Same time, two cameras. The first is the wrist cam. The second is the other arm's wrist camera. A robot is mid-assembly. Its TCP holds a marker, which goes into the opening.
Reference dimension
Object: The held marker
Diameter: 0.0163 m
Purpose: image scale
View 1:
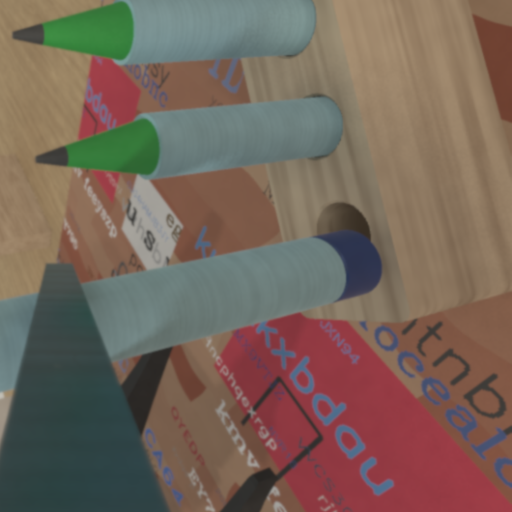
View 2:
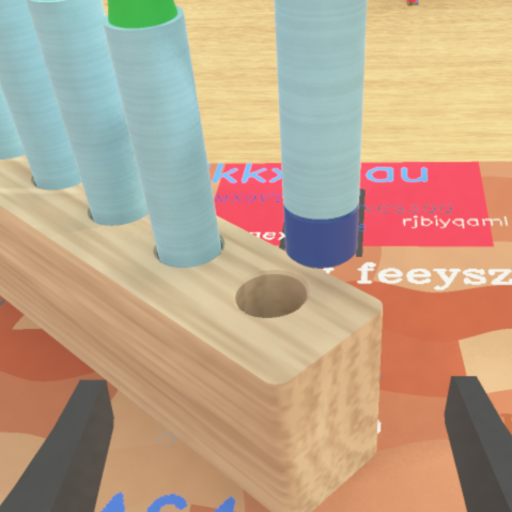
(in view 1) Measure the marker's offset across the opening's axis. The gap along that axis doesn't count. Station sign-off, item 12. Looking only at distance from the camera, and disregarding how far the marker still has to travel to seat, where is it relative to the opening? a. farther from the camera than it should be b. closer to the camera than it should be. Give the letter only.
b
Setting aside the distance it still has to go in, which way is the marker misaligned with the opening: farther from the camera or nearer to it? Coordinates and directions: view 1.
Nearer
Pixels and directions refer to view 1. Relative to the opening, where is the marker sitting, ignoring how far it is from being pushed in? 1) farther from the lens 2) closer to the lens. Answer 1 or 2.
2
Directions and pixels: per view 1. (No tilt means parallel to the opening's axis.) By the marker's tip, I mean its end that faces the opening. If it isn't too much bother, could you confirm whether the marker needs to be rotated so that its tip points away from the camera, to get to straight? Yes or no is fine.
No
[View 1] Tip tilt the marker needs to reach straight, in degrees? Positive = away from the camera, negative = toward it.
-2°
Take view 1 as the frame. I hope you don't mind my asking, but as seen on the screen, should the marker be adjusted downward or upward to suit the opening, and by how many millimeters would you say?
Upward, 7.8 mm
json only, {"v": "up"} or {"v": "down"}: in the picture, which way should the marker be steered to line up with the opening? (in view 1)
{"v": "up"}
